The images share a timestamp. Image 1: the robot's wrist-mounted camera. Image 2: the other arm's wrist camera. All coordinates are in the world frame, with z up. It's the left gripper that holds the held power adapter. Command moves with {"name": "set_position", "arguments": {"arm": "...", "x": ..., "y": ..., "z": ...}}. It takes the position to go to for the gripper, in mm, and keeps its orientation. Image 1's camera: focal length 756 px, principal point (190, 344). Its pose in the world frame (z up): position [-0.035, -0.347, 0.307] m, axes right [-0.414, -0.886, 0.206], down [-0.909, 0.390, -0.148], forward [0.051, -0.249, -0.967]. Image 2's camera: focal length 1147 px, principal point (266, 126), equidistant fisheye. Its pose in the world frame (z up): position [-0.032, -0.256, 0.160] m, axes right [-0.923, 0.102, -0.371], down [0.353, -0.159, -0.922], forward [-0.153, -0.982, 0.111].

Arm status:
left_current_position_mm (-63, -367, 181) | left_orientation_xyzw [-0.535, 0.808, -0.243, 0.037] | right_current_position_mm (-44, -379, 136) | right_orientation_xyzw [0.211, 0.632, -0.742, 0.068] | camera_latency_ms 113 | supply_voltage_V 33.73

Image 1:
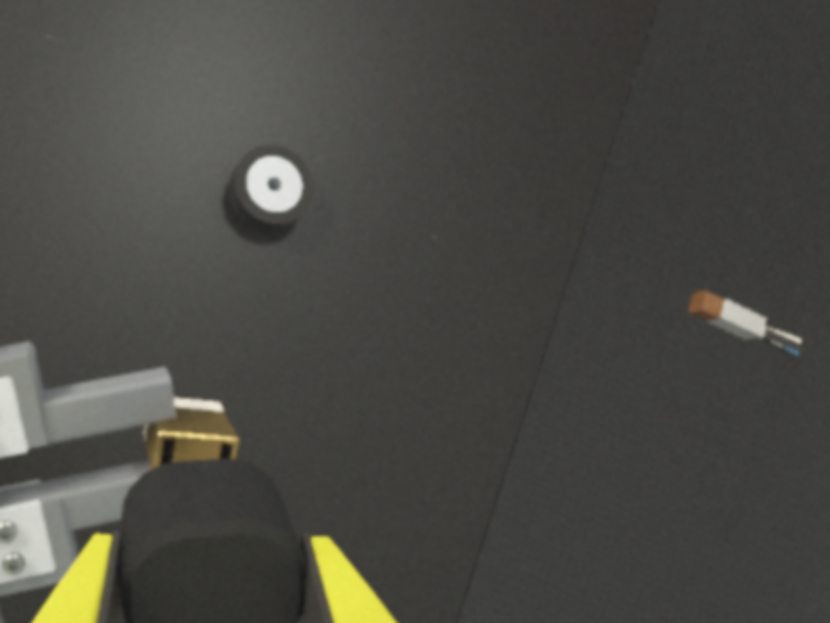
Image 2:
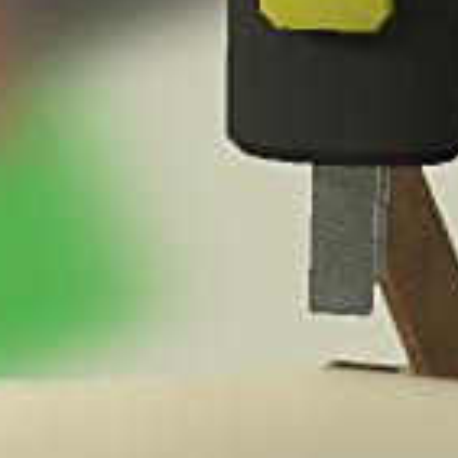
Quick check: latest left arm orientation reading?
[-0.535, 0.808, -0.243, 0.037]
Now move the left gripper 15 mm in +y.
{"name": "set_position", "arguments": {"arm": "left", "x": -63, "y": -352, "z": 181}}
